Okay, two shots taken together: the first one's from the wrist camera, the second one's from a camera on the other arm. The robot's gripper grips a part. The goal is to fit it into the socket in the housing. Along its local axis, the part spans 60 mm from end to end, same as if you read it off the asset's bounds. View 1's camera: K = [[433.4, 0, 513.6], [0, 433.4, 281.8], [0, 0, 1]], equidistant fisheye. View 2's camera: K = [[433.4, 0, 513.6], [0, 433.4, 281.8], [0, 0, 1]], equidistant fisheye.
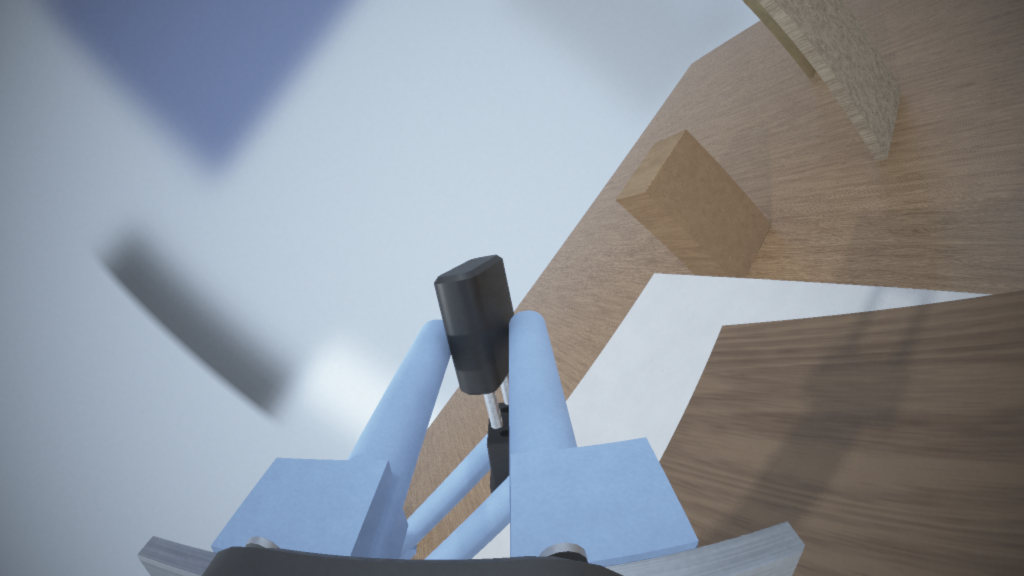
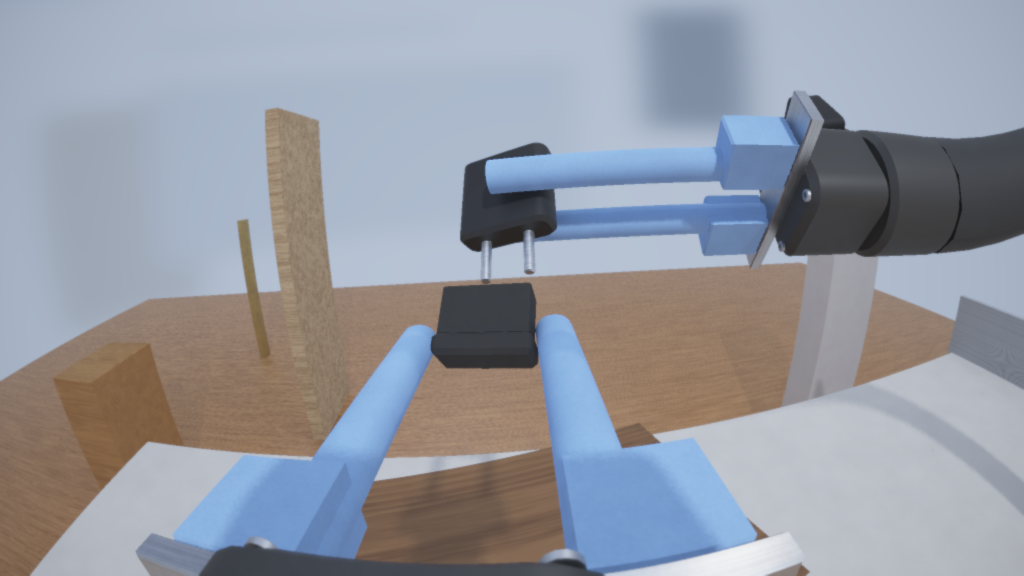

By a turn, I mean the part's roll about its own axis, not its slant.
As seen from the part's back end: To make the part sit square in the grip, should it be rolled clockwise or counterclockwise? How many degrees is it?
14° counterclockwise
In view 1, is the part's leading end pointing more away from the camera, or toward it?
away
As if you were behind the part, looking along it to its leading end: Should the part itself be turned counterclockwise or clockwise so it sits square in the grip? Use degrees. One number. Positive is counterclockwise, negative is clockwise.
14
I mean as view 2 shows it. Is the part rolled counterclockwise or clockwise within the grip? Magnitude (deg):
14° counterclockwise
